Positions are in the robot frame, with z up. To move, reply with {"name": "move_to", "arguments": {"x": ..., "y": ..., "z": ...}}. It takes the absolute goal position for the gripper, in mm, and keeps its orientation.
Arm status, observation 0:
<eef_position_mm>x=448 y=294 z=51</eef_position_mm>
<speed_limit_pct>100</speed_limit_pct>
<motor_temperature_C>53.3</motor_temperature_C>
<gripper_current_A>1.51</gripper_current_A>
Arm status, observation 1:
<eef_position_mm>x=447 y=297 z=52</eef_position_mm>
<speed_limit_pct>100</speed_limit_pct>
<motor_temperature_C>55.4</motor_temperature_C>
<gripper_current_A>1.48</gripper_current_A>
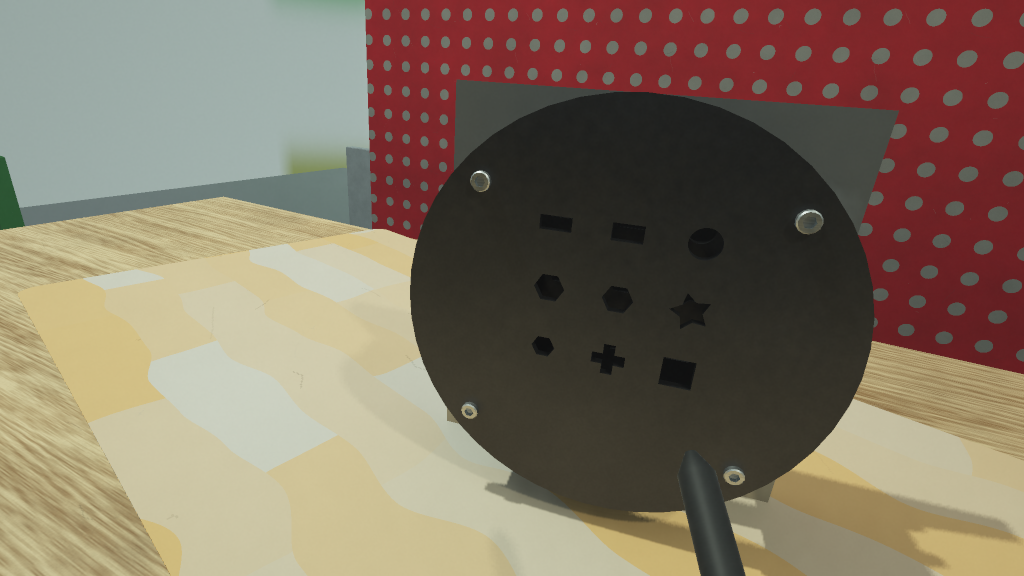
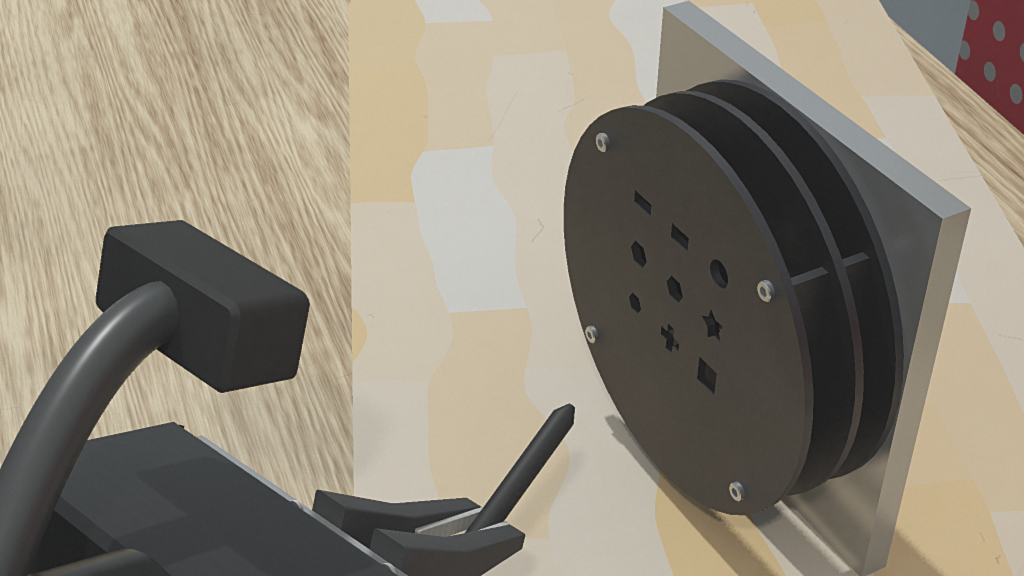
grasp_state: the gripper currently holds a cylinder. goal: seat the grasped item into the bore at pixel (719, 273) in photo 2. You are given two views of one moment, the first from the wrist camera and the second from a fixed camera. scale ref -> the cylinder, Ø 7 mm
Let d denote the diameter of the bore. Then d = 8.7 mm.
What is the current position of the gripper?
x=447 y=297 z=52
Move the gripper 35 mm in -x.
{"name": "move_to", "arguments": {"x": 412, "y": 297, "z": 52}}
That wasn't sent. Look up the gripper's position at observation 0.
x=448 y=294 z=51
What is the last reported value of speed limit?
100%
